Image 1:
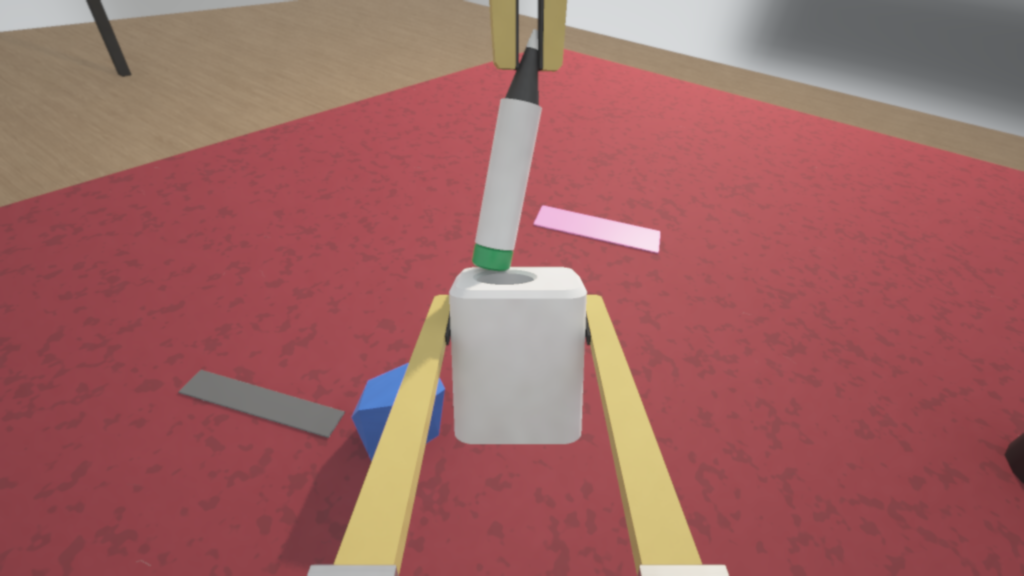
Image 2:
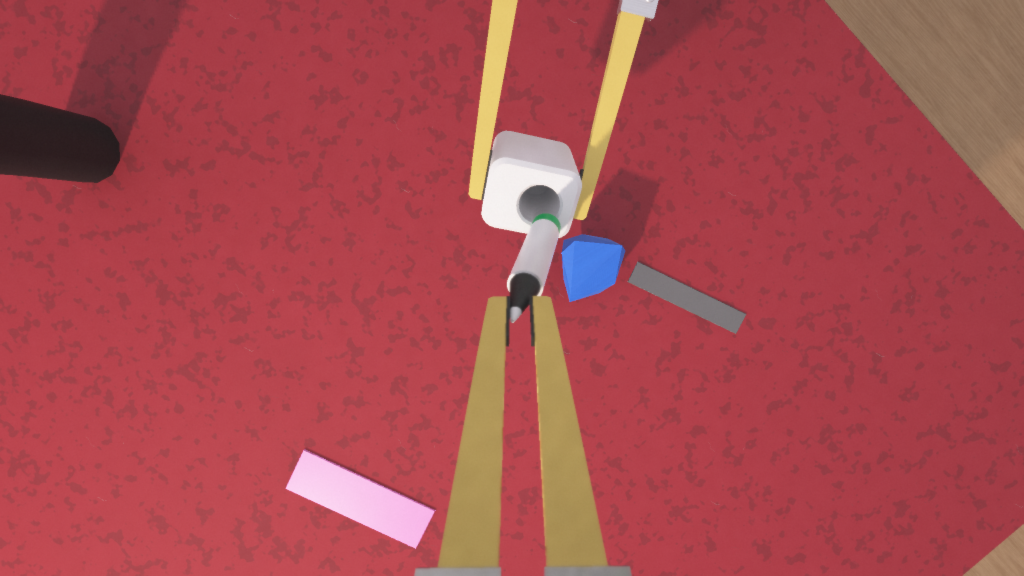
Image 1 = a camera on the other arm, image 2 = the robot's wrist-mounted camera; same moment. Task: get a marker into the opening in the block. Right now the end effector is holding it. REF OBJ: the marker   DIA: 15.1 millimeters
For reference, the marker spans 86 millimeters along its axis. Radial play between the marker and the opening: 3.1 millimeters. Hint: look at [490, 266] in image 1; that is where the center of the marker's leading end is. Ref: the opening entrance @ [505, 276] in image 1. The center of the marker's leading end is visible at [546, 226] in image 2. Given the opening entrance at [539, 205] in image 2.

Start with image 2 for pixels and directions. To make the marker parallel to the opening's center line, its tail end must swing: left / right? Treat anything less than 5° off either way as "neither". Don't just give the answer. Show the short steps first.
Leading end at [546, 226]
50 mm back along its center line: [529, 273]
If it were straight, that would be at [553, 274]
The difference has a component of 23.1 px left
At about 2.33 px/mm, that's 23.1 / 2.33 = 9.9 mm
Its tail end leans asin(9.9 / 50) = 11° that way, so its leading end points right
Answer: right
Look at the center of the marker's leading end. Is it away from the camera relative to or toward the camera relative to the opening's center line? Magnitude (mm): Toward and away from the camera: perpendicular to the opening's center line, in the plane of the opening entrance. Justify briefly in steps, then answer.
Image 2: leading end at [546, 226], opening at [539, 205]
Image 1: leading end at [490, 266], opening at [505, 276]
Let g be the gap along the axis, d the offset away from image 2's camera, and s the offset to the right in image 2
s ≈ 2.3 mm
In image 2 it looks 10.8 mm out along the axis: 0.37 g + 0.93 d - 0.01 s = 10.8
In image 1 it looks 3.8 mm out along the axis: 0.97 g + 0.23 d - 0.08 s = 3.8
Solving: g = 1.5 mm, d = 11.0 mm
Answer: away, 11.0 mm
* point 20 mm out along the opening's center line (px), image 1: [504, 222]
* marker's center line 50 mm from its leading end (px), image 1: [515, 134]
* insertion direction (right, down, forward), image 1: [0.00, 0.97, 0.26]
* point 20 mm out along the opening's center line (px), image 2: [541, 221]
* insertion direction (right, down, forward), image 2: [0.00, -0.52, 0.86]
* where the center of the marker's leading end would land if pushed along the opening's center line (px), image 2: [546, 224]
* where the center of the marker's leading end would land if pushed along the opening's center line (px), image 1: [490, 270]
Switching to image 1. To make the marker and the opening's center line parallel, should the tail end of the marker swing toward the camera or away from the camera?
toward
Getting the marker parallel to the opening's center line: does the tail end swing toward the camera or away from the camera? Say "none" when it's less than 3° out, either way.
none
